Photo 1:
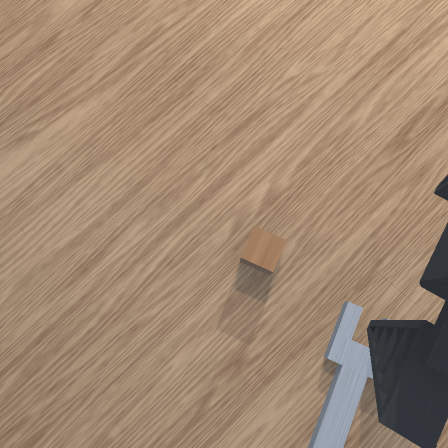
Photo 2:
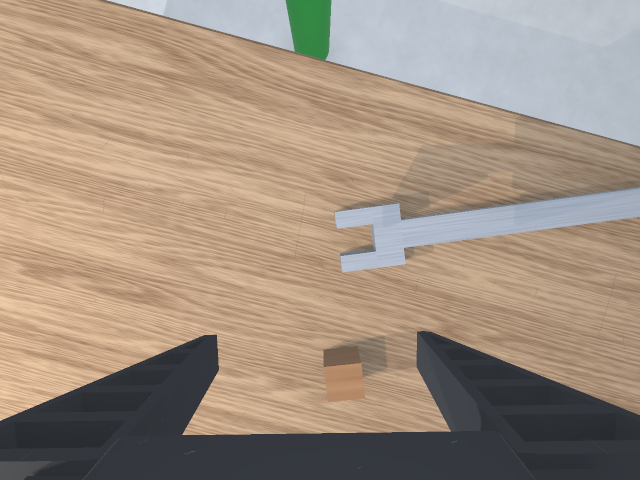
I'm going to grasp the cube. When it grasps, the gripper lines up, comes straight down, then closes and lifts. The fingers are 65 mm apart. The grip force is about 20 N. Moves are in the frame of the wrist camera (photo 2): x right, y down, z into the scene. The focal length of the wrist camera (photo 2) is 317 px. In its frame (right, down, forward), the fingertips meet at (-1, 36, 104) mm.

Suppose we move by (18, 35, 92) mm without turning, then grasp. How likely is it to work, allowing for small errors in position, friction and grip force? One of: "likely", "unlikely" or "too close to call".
likely

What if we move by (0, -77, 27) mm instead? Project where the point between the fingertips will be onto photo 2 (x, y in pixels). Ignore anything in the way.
(317, 141)

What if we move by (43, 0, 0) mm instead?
(448, 350)
